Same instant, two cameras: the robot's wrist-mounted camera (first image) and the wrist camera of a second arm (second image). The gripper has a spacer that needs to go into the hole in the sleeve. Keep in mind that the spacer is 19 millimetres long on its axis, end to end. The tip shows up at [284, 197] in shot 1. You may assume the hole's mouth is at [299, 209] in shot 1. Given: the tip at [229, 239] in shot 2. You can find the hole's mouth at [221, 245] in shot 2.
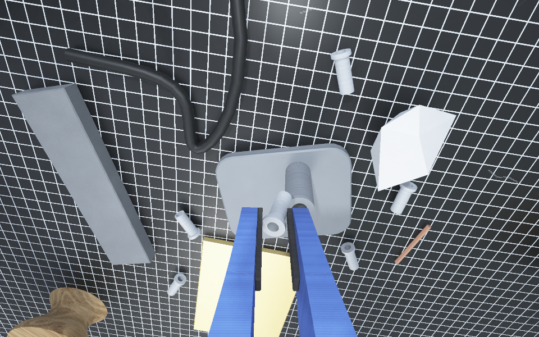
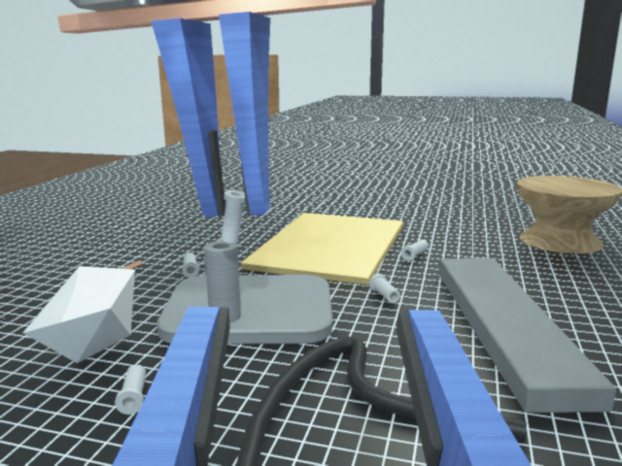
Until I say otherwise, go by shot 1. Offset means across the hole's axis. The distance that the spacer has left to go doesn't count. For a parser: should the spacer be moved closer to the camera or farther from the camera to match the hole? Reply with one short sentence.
It should be moved farther from the camera.
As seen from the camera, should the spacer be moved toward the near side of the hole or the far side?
far
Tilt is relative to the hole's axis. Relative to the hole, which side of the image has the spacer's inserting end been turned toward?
Right
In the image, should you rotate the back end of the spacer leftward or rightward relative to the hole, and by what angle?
Rightward, 11°
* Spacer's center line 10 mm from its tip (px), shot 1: [278, 212]
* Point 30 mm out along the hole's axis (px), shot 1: [301, 260]
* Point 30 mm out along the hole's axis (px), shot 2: [217, 176]
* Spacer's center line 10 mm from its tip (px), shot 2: [233, 216]
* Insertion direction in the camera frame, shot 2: [0.01, 0.95, 0.30]
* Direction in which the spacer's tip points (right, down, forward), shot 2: [-0.18, 0.92, 0.34]
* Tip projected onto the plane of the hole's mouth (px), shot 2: [230, 256]
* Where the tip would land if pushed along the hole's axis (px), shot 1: [284, 188]
